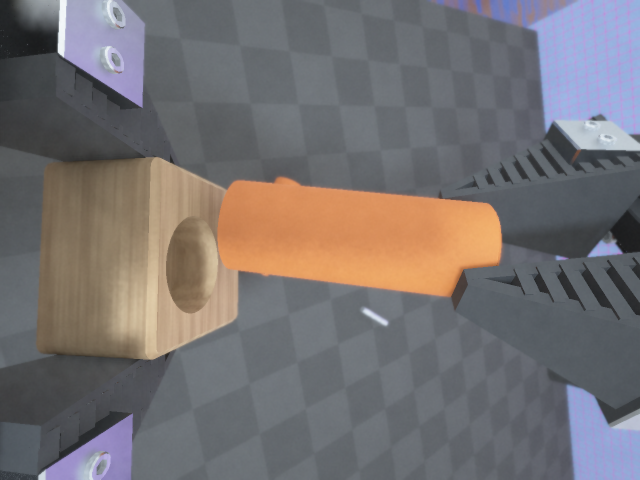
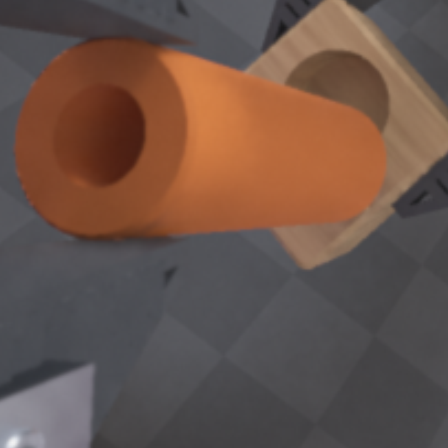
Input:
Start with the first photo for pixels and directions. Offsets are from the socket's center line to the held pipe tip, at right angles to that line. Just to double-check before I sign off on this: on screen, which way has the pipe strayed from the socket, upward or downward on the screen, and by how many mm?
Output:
Upward, 10.8 mm

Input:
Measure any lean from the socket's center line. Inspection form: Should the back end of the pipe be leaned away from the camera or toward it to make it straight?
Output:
The back end should be leaned 2° toward the camera.

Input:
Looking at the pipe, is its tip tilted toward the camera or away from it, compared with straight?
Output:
toward

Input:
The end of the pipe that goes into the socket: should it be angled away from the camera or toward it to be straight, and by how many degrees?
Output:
Away from the camera, 2°

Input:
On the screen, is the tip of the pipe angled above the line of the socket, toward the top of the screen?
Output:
Yes

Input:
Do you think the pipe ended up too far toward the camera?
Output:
No

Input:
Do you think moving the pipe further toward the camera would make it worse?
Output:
No
